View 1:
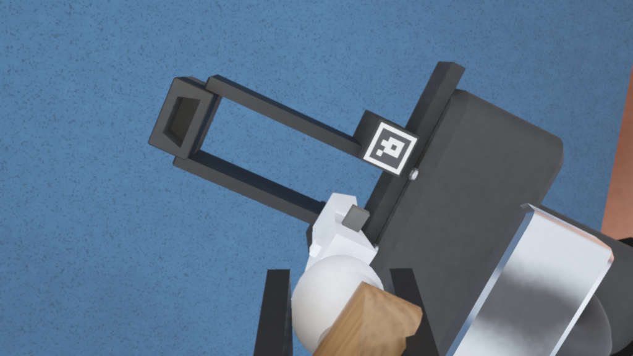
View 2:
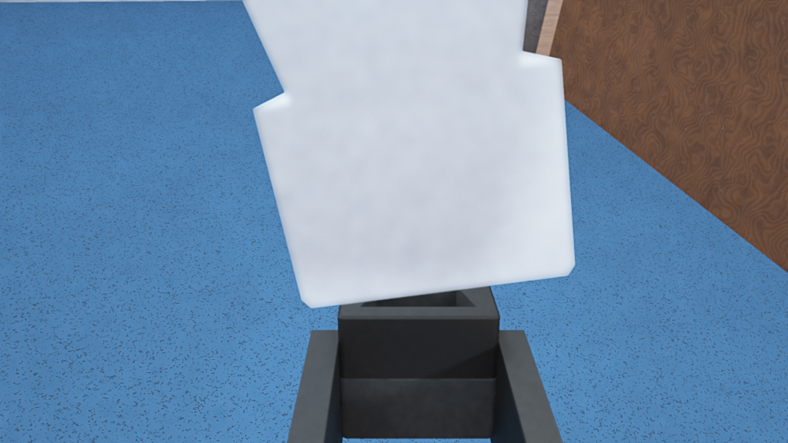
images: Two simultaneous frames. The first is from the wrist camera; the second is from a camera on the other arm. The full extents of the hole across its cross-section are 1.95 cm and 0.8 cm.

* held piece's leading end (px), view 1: (332, 213)
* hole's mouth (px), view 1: (180, 119)
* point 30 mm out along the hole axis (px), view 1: (155, 129)
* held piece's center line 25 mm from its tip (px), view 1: (334, 254)
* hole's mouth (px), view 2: (417, 296)
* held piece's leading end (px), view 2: (435, 269)
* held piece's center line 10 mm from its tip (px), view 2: (413, 131)
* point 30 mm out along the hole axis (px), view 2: (419, 124)
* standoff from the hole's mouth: 31 mm
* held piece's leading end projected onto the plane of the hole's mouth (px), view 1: (328, 190)
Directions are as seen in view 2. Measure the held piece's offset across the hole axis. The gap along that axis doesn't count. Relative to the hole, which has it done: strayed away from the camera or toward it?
toward
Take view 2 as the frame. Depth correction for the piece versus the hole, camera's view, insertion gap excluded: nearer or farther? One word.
farther
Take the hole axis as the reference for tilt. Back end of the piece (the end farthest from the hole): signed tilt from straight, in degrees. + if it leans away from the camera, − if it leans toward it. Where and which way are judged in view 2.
-4°
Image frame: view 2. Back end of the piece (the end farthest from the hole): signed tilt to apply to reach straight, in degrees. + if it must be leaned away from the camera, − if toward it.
4°
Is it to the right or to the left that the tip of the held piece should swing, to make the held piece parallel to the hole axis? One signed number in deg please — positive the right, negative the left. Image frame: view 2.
-9
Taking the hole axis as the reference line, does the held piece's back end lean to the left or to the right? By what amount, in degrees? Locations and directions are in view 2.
9° left
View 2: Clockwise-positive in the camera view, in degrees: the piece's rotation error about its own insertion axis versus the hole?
3°
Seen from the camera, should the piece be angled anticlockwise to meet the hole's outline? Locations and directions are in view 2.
Yes
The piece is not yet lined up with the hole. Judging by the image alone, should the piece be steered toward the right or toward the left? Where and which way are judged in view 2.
Toward the left
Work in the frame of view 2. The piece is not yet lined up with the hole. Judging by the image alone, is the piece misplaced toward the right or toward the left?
Toward the right
